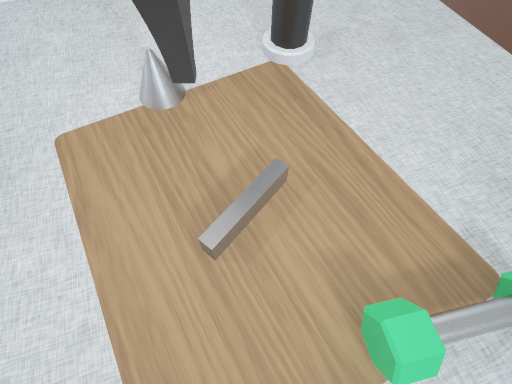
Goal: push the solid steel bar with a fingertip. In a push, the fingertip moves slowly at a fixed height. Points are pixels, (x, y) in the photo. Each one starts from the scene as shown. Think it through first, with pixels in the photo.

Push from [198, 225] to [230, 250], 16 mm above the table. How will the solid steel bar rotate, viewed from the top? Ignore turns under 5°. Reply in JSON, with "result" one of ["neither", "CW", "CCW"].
Center of mass: [247, 206]
Looking along the push, its line passes 51 mm right of the center of mass.
Pushing on the right turns it counterclockwise.
Answer: {"result": "CCW"}

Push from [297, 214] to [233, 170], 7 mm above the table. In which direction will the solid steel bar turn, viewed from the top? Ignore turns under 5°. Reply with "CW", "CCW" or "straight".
Center of mass: [247, 206]
Looking along the push, its line passes 32 mm right of the center of mass.
Pushing on the right turns it counterclockwise.
Answer: CCW

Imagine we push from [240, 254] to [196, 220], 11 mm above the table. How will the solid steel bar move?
Center of mass: [247, 206]
Looking along the push, its line passes 47 mm left of the center of mass.
Pushing on the left turns it clockwise.
Answer: It slides, and turns clockwise by about 35° (seen from above).

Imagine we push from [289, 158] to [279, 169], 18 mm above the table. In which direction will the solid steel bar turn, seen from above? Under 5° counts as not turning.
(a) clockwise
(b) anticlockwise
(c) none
Center of mass: [247, 206]
Looking along the push, its line passes 1 mm right of the center of mass.
That leaves almost no lever to turn it.
Answer: c
